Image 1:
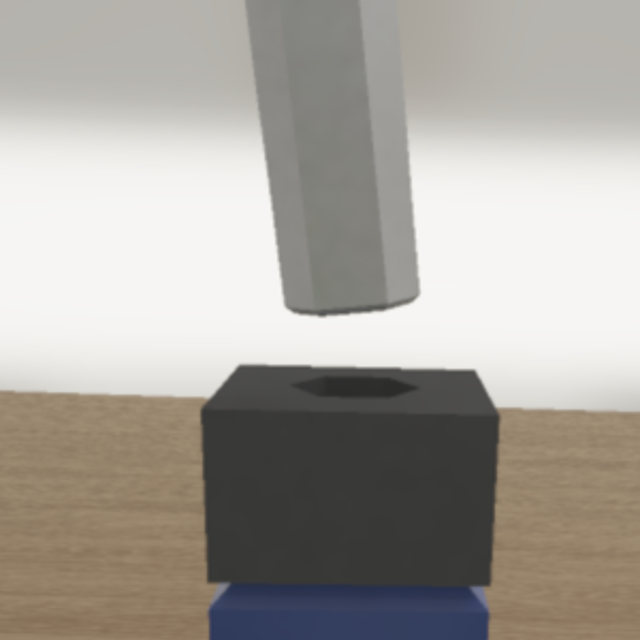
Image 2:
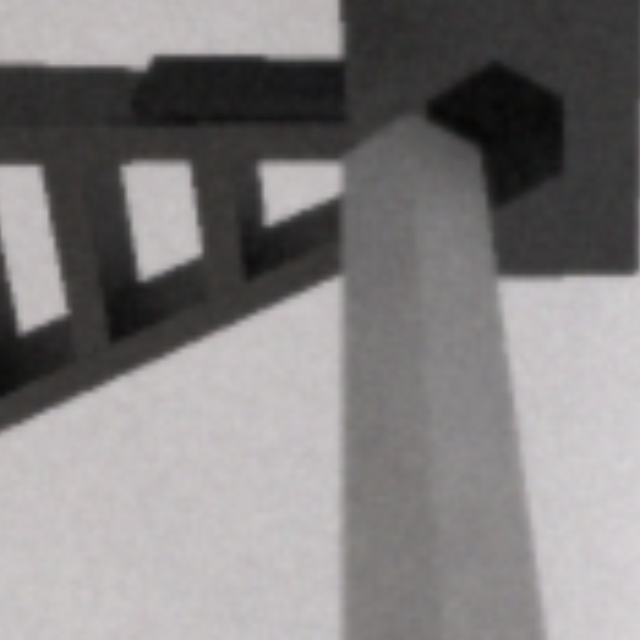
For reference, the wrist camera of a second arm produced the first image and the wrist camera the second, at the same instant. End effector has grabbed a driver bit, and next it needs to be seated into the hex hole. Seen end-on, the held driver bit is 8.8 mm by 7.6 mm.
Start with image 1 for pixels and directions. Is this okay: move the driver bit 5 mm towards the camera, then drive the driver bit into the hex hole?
Not yet. That move goes the wrong way. Tilt the driver bit's back end 7° right, pivoting on its leading end. Move the driver bit 5 mm away from the camera. Then push it straight in.
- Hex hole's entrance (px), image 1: (355, 386)
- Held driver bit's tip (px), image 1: (353, 309)
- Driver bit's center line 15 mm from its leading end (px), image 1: (326, 54)
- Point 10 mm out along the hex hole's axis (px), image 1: (356, 240)
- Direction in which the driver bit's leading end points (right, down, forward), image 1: [0.08, 0.95, 0.30]
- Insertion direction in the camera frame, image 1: [-0.03, 0.95, 0.30]
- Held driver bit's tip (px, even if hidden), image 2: (413, 186)
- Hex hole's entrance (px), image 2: (495, 137)
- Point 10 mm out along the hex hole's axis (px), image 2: (505, 218)
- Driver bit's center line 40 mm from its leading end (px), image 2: (435, 524)
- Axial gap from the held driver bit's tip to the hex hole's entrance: 6 mm
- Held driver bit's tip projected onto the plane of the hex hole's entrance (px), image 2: (410, 139)
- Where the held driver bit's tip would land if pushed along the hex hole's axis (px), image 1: (352, 400)

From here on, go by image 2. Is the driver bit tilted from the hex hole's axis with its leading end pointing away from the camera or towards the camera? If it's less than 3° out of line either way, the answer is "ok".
Away

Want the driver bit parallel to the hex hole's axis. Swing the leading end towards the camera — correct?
Yes

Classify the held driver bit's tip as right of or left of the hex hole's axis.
Left

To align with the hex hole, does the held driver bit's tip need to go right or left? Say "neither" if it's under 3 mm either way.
Right
